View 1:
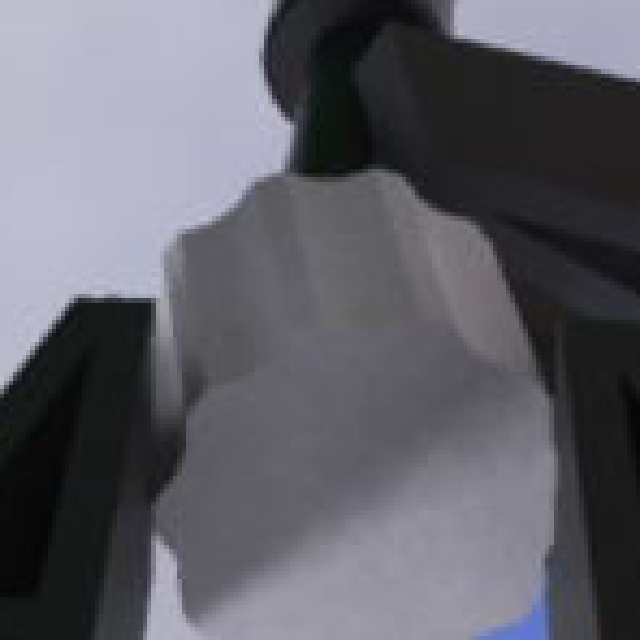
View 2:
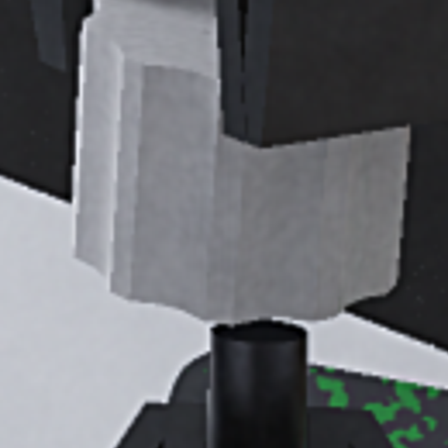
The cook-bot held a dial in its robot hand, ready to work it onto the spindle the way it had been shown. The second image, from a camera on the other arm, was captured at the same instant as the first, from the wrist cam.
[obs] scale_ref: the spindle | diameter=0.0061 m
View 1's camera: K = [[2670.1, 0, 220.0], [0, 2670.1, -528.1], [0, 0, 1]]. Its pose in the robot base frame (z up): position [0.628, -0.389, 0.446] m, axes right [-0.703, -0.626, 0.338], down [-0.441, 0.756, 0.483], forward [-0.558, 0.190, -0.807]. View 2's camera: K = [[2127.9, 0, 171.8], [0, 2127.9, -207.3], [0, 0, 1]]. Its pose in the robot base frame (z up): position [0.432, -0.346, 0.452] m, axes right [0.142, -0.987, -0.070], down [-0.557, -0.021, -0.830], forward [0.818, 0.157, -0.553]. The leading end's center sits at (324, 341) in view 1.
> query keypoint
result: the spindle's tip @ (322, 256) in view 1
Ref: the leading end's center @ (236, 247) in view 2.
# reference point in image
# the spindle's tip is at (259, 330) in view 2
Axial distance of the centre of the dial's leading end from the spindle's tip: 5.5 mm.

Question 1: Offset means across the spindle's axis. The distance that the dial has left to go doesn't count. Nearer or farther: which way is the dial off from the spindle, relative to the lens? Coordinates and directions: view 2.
Nearer

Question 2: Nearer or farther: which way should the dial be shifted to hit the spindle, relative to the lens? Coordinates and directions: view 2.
Farther

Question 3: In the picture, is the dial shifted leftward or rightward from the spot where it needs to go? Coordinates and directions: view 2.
It's shifted leftward.

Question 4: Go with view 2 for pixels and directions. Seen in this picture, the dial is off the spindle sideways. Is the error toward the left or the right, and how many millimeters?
Toward the left, 1.6 mm

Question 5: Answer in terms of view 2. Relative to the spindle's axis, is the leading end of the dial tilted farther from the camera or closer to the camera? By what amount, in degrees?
13° farther

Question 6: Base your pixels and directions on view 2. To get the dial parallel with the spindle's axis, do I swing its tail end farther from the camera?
yes

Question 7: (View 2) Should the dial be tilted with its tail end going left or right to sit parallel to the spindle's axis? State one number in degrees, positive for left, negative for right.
3

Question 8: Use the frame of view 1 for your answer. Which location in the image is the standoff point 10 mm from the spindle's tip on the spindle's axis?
(307, 342)

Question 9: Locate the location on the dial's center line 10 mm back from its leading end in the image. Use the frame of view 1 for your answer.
(352, 450)

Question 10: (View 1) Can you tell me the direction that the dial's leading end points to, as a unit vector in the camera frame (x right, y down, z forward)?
[-0.10, -0.23, 0.97]

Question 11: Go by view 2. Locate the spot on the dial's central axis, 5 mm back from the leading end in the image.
(241, 172)

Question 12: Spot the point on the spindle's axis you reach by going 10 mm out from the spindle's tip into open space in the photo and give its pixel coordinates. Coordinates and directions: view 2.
(262, 171)

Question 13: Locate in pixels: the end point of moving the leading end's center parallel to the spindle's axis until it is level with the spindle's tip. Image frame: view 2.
(234, 336)

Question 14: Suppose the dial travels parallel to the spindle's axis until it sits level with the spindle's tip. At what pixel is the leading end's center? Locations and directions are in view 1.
(331, 294)

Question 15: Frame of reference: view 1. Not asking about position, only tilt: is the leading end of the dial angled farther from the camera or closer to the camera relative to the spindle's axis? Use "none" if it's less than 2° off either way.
closer

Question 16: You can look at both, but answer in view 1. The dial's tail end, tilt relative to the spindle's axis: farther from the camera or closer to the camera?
farther
